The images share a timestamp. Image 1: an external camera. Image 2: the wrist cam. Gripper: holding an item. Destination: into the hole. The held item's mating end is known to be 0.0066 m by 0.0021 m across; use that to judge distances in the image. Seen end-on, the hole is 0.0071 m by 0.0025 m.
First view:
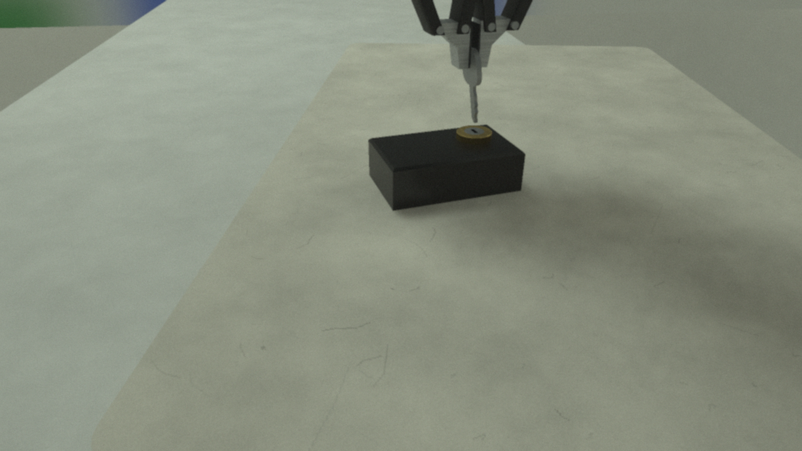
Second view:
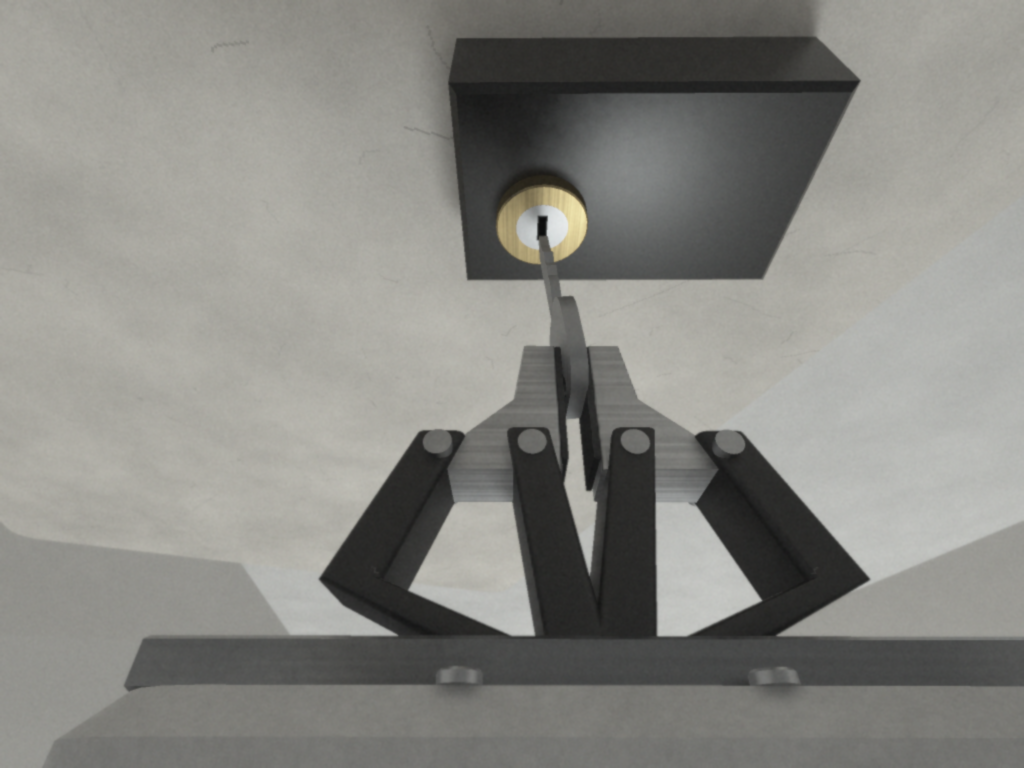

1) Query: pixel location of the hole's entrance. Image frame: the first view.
x=474, y=131
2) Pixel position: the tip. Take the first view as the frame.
x=475, y=122
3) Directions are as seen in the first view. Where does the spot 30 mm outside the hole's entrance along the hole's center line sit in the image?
x=477, y=84
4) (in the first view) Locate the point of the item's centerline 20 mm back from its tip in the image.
x=473, y=90
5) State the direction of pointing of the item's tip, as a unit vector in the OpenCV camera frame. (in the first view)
[0.13, 0.88, 0.45]
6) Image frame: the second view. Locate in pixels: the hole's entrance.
x=542, y=228
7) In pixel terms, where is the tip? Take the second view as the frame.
x=543, y=239
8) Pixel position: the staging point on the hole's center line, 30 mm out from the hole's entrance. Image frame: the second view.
x=547, y=314
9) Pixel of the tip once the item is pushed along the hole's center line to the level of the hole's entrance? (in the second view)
x=542, y=224
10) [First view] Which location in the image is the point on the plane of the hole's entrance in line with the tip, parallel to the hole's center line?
x=474, y=131
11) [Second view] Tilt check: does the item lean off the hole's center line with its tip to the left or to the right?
Left
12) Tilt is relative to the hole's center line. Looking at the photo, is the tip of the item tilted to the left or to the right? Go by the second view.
To the left.
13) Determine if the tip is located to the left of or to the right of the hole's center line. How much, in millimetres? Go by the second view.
0.1 mm right
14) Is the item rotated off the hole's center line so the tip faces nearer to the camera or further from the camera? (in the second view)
Nearer
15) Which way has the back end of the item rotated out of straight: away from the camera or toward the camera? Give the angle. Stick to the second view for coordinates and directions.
Away from the camera, 6°
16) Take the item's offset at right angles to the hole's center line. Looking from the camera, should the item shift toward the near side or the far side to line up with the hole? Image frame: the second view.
Far side
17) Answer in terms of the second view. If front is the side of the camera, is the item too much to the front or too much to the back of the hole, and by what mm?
Too much to the front, 1.1 mm.
